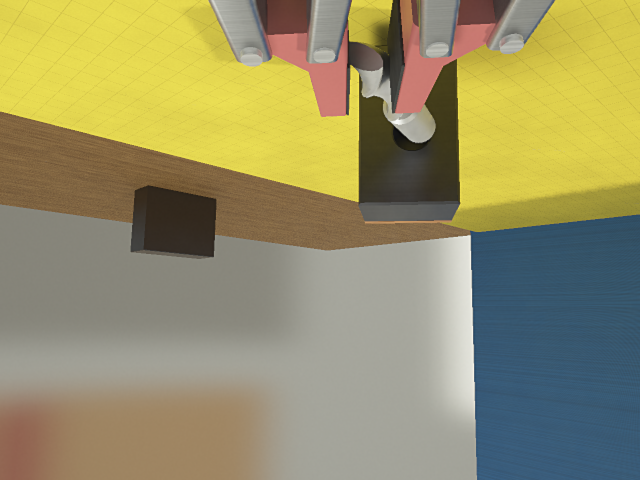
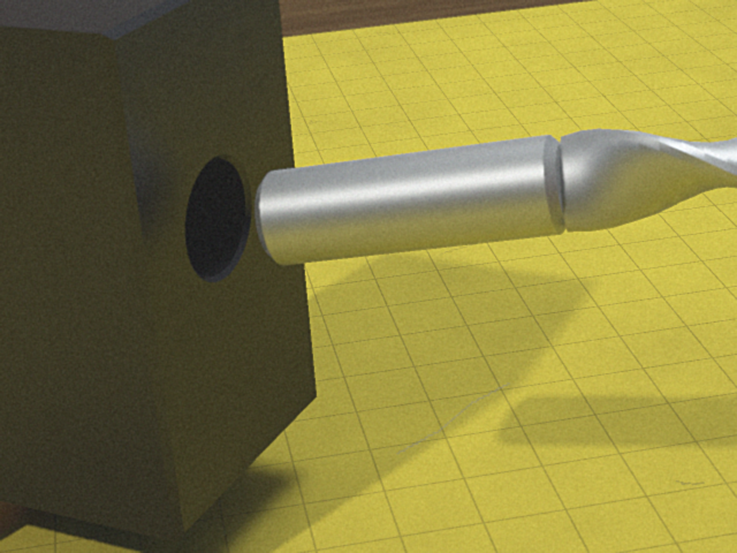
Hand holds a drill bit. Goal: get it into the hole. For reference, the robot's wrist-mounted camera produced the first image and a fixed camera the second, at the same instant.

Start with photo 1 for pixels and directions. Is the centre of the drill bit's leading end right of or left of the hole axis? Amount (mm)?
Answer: right, 3.1 mm
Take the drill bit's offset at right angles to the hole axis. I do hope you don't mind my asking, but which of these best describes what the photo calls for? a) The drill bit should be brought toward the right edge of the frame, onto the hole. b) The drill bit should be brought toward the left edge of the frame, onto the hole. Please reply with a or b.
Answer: b
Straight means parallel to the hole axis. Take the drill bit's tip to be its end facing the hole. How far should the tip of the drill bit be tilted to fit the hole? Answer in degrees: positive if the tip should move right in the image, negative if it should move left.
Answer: -10°
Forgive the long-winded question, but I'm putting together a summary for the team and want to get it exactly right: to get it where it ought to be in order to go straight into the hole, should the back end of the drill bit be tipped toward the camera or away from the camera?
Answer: Away
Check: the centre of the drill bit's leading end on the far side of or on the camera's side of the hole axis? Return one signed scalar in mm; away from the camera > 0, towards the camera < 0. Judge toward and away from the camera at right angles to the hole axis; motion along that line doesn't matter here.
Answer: -2.1
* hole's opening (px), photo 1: (412, 131)
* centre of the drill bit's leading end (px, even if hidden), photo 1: (420, 127)
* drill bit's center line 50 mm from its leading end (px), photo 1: (394, 97)
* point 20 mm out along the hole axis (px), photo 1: (413, 112)
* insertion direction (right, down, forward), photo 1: [0.16, 0.15, 0.98]
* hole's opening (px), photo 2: (219, 218)
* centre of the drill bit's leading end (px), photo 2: (269, 219)
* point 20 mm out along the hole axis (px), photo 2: (348, 235)
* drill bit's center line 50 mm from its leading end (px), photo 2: (642, 174)
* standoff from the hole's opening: 9.9 mm
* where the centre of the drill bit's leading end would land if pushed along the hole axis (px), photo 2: (206, 211)
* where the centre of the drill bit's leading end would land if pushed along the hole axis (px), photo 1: (419, 136)
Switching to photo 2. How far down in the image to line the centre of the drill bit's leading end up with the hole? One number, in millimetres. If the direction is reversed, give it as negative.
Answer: 0.8
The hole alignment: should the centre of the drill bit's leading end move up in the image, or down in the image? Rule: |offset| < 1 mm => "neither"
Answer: neither
